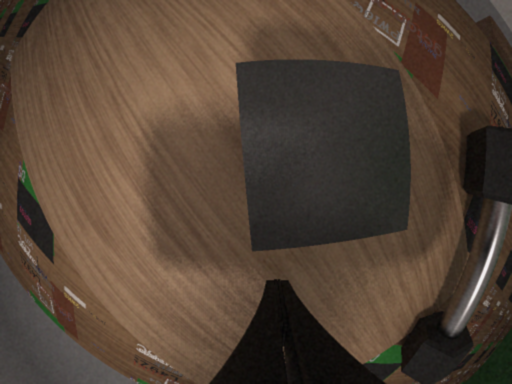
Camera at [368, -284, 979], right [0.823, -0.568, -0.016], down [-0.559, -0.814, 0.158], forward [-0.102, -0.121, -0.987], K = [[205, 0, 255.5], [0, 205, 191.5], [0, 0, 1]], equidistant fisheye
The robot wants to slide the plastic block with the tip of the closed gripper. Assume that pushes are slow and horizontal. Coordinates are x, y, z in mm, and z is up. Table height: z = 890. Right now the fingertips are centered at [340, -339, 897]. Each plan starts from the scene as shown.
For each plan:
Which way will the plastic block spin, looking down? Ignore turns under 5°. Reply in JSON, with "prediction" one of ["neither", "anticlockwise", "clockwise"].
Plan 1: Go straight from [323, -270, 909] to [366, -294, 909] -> {"prediction": "anticlockwise"}
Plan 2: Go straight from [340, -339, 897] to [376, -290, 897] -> {"prediction": "clockwise"}
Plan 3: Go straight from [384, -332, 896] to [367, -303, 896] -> {"prediction": "clockwise"}
